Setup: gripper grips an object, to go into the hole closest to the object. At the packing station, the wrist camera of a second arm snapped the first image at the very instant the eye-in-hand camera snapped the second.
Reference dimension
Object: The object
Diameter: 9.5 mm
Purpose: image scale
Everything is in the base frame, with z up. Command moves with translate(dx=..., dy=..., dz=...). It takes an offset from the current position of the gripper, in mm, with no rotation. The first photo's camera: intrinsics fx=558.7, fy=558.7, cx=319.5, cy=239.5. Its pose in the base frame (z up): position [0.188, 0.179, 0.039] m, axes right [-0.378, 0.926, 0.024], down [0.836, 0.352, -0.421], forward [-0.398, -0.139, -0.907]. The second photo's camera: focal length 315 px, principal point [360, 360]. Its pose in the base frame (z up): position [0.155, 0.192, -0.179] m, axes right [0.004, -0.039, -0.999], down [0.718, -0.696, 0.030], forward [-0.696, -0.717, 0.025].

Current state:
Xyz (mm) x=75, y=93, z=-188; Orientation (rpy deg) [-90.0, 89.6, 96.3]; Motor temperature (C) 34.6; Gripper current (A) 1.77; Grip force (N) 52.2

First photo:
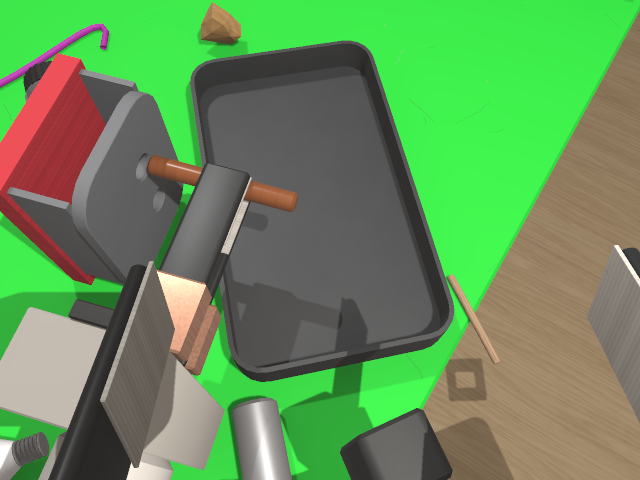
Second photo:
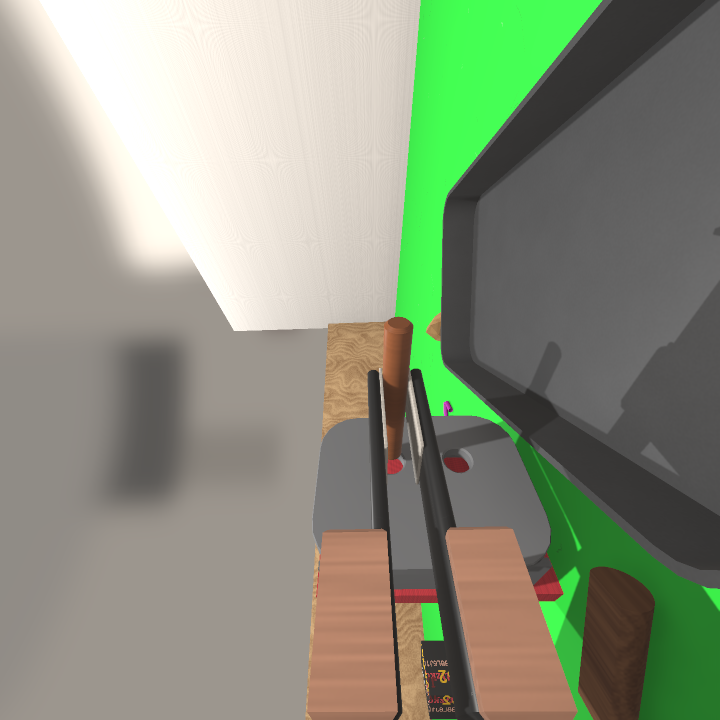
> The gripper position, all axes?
x=75, y=93, z=-188
